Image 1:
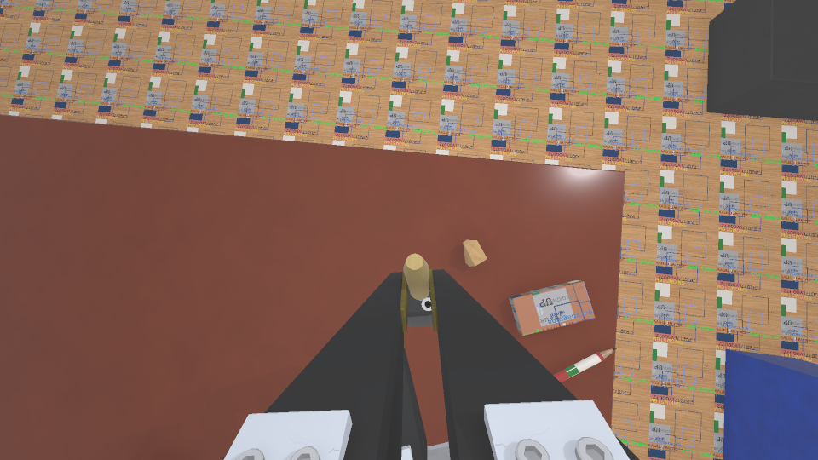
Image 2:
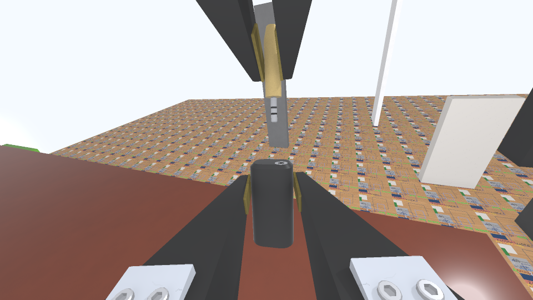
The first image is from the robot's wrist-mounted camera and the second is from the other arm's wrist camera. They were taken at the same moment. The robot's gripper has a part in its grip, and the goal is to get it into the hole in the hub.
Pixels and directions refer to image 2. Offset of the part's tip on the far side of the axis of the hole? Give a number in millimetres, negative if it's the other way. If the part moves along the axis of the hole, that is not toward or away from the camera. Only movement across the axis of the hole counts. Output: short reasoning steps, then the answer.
Leading end at [274, 122], hole at [281, 163]
Gap along the axis ≈ 24.2 mm
Pushed straight in, it lands at [275, 163]
Its miss has a component of 0.2 px toward the camera
Scale that way ≈ 0.4 px/mm
Offset = 0.2 / 0.4 = 0.5 mm
=> -0.5
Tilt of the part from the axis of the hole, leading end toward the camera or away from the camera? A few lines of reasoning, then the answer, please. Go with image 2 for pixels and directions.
If it were straight, the part would be seen about 89° from end-on
It's seen about 91° from end-on
Its rear end leans 91 - 89 = 2° away from the camera, so its leading end points toward the camera
=> toward
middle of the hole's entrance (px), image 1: [428, 304]
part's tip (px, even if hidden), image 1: [421, 297]
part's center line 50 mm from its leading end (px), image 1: [414, 262]
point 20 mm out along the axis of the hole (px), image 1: [427, 296]
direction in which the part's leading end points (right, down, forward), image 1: [0.08, 0.45, 0.89]
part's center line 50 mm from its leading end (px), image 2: [271, 28]
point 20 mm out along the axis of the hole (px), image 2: [280, 129]
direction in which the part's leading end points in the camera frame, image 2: [0.03, 0.99, 0.13]
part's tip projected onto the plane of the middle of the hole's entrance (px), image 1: [422, 306]
